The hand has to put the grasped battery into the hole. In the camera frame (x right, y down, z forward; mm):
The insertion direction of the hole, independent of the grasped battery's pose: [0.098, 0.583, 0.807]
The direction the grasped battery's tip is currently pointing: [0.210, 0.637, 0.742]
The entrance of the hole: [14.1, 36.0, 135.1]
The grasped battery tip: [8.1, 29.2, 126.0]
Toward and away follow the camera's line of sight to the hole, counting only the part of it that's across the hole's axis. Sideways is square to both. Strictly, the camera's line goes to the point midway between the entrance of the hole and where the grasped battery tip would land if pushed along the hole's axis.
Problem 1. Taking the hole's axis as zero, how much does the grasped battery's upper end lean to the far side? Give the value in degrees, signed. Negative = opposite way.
5
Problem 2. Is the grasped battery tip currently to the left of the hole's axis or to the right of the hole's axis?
Left
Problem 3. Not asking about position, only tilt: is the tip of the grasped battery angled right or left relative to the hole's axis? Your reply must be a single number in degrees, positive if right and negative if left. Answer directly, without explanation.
6
